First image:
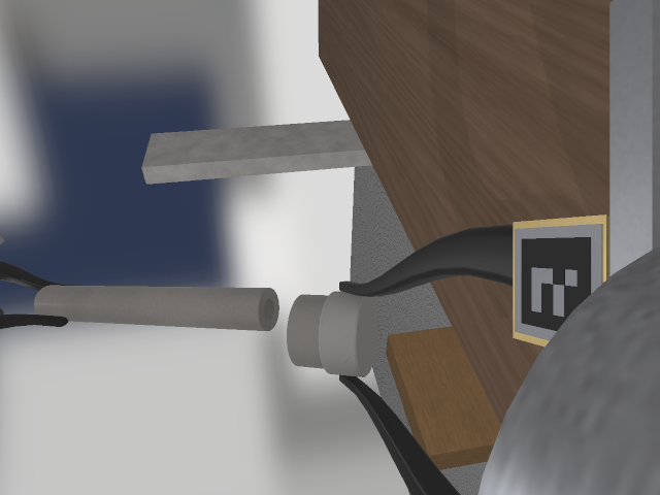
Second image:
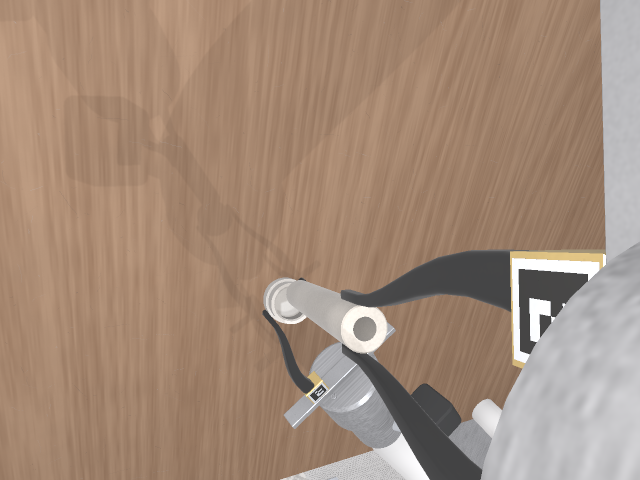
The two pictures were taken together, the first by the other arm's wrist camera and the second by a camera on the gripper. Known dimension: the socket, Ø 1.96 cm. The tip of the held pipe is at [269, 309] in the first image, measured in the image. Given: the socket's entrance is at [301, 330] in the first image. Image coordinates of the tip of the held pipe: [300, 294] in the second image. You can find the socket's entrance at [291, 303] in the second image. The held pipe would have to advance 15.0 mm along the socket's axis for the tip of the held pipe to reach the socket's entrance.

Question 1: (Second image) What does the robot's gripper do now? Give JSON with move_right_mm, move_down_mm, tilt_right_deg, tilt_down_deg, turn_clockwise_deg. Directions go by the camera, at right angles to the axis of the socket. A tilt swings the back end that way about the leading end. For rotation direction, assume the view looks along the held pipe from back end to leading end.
{"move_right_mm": -1.7, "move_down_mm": 7.3, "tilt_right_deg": 2, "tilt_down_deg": 1, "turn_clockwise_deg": 0}
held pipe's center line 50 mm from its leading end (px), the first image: [161, 306]
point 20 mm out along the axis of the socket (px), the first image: [251, 326]
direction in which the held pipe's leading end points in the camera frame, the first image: [0.93, -0.02, -0.37]
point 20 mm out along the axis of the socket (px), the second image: [299, 308]
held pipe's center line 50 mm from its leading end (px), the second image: [319, 304]
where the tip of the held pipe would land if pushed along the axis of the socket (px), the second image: [294, 291]
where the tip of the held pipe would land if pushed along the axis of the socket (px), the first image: [306, 311]
